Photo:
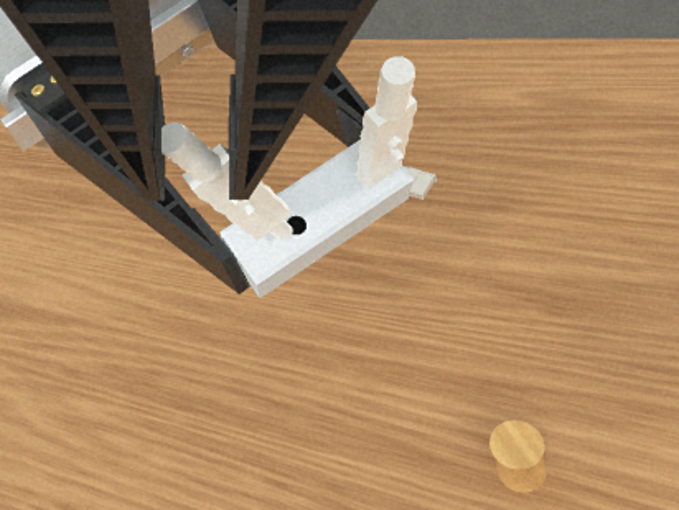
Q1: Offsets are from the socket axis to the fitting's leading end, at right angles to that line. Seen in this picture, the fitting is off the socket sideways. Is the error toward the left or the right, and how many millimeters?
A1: Toward the left, 3 mm
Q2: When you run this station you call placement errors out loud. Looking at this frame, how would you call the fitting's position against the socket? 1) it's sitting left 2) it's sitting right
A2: 1
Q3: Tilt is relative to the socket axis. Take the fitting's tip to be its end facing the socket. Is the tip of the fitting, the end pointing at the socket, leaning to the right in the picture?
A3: Yes
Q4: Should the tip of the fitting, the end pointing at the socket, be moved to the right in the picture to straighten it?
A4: No
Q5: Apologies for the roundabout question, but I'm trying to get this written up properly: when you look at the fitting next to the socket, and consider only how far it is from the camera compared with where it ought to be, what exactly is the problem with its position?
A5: It's too close to the camera
